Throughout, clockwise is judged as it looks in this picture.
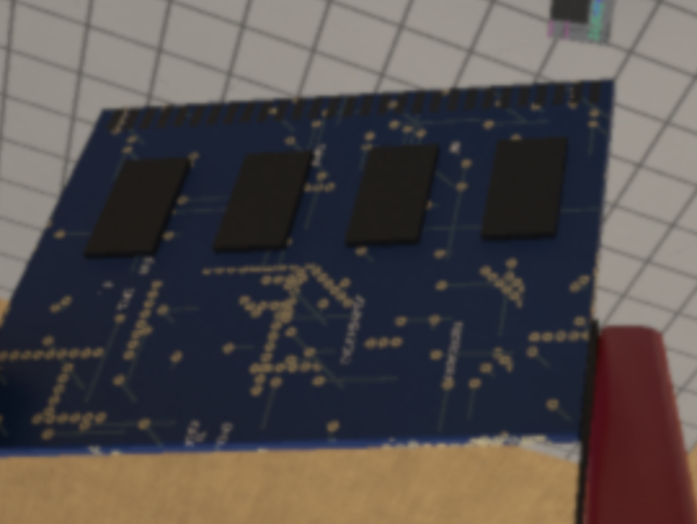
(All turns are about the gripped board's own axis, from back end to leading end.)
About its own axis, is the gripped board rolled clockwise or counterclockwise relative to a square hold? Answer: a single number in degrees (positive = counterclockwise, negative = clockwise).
7
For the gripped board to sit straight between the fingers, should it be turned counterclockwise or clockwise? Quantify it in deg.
Clockwise, 7°
